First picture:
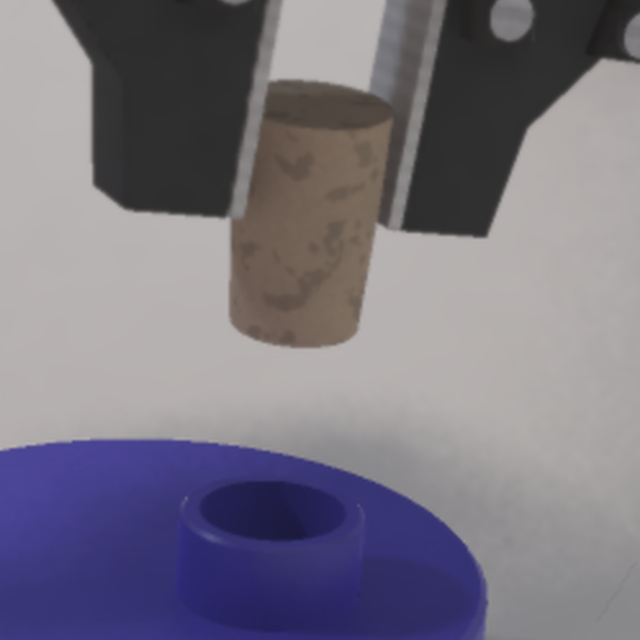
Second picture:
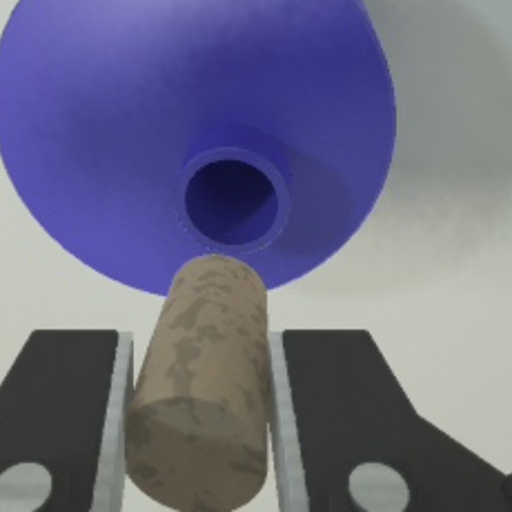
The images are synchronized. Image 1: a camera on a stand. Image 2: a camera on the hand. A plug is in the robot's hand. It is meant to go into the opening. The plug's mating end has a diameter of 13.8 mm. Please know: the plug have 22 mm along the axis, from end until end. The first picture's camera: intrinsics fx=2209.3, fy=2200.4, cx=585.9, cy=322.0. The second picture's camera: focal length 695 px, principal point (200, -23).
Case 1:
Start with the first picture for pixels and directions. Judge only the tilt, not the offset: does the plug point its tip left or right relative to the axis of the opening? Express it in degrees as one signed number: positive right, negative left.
-1

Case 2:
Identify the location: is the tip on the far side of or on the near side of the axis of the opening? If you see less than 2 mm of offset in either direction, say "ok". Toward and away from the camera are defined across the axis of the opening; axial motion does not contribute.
ok

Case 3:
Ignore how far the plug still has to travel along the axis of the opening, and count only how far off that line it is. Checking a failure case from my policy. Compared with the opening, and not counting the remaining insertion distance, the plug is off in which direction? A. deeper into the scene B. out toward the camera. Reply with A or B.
B

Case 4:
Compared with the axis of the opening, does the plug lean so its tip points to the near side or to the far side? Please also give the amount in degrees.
Far side, 4 degrees

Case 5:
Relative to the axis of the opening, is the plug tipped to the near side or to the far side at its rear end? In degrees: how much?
Near side, 4 degrees

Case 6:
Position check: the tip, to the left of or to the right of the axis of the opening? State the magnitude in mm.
Right, 1 mm
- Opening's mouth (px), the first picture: (273, 510)
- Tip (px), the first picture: (294, 322)
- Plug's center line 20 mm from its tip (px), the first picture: (312, 124)
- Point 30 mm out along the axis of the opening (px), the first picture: (292, 221)
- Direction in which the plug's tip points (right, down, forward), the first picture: [-0.13, 0.92, 0.38]
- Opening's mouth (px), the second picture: (231, 202)
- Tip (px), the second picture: (218, 295)
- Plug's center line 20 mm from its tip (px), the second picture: (194, 438)
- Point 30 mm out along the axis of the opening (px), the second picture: (207, 341)
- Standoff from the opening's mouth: 20 mm
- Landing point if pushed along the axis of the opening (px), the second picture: (232, 210)
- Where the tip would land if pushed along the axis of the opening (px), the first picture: (281, 514)

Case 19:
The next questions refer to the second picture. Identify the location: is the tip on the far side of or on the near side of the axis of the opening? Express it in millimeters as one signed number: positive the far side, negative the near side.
1

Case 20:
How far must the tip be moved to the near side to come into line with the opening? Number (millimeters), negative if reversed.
1
